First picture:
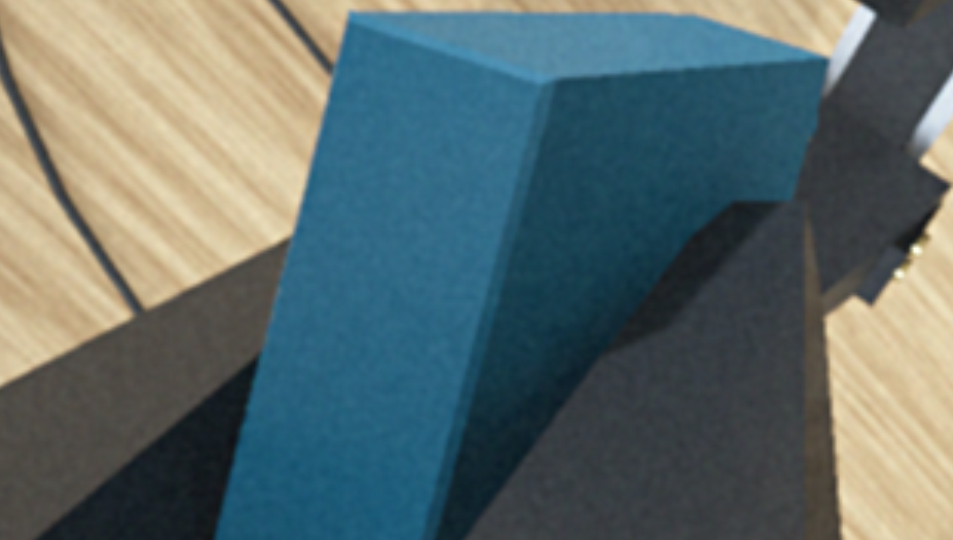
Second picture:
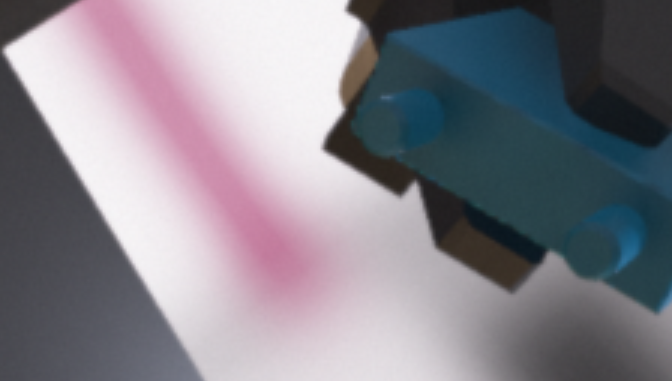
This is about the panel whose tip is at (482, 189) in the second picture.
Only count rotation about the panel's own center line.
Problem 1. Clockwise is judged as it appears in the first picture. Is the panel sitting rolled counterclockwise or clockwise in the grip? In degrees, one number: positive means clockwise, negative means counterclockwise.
17
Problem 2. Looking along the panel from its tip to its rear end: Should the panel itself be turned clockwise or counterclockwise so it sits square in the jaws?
Clockwise
